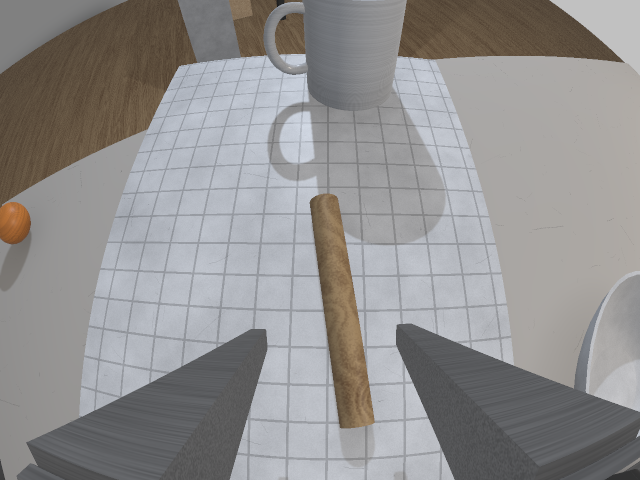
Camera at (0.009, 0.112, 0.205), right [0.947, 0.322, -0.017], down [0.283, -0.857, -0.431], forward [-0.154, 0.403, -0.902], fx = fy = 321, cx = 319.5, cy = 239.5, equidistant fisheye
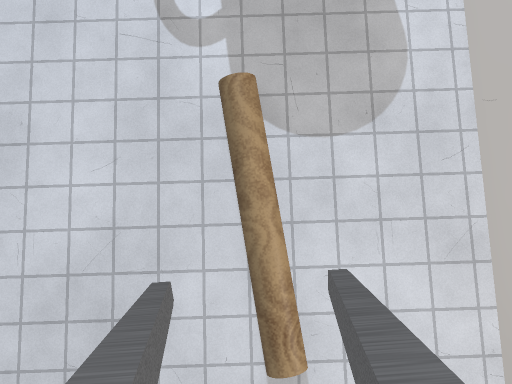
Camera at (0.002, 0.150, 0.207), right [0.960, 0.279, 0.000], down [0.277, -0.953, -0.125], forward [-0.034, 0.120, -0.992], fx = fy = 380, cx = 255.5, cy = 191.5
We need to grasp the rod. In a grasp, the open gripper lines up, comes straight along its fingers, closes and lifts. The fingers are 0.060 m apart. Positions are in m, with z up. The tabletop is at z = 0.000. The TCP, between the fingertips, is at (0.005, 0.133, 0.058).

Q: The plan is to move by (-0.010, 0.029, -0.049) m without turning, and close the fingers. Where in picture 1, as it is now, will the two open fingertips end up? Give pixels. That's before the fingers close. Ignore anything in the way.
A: (281, 301) and (376, 298)

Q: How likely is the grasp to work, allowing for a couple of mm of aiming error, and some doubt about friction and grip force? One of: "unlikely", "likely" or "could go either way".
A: likely

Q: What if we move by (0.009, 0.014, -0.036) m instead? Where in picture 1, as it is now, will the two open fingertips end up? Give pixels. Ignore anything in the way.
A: (300, 329) and (403, 324)

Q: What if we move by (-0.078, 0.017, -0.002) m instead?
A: (154, 256) and (255, 254)

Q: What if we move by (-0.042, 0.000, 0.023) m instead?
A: (170, 294) and (307, 293)

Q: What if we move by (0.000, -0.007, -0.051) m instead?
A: (277, 360) and (375, 357)
